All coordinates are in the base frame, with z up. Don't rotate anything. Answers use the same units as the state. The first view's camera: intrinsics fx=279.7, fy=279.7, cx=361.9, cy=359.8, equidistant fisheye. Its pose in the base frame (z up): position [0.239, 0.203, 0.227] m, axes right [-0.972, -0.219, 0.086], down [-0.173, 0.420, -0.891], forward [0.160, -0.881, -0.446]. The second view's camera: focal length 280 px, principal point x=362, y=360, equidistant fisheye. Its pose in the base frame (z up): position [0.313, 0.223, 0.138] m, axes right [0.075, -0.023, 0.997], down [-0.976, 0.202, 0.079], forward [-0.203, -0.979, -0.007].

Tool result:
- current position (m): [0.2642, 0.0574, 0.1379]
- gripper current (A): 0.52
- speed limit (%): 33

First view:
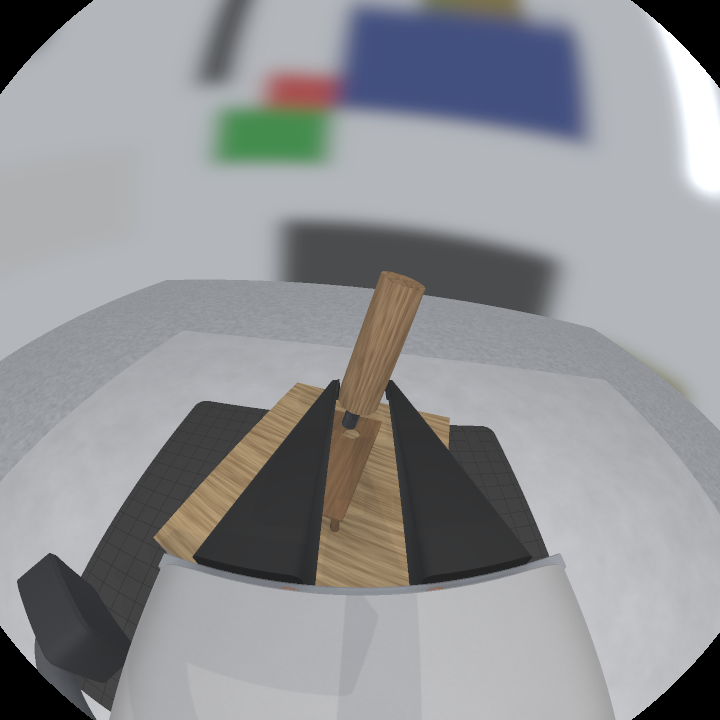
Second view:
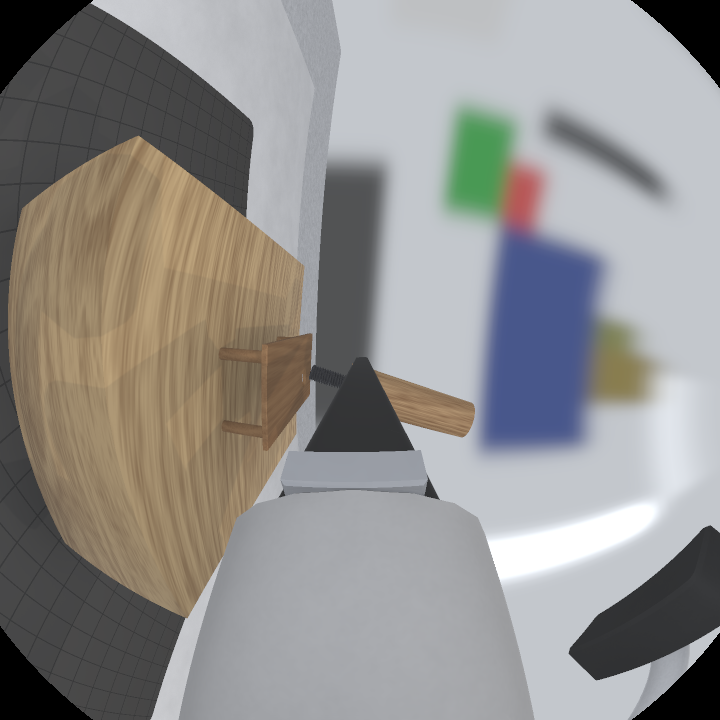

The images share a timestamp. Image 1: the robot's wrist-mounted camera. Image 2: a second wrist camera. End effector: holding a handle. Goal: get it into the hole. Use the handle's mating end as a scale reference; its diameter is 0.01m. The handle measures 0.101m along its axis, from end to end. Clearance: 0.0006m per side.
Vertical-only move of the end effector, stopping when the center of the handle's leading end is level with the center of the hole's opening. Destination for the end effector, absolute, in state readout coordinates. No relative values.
[0.2642, 0.0574, 0.1342]

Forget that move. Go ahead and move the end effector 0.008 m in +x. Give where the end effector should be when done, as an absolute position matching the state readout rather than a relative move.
[0.2722, 0.0574, 0.1379]
